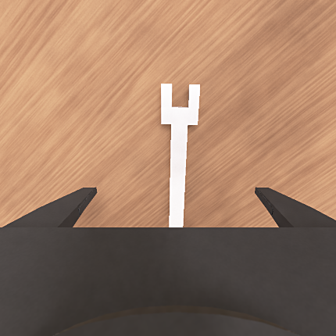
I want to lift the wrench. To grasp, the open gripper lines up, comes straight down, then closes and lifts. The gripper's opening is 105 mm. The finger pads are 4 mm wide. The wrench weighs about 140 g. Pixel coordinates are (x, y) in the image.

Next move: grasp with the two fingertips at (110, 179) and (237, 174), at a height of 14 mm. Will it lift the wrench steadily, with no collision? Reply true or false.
false
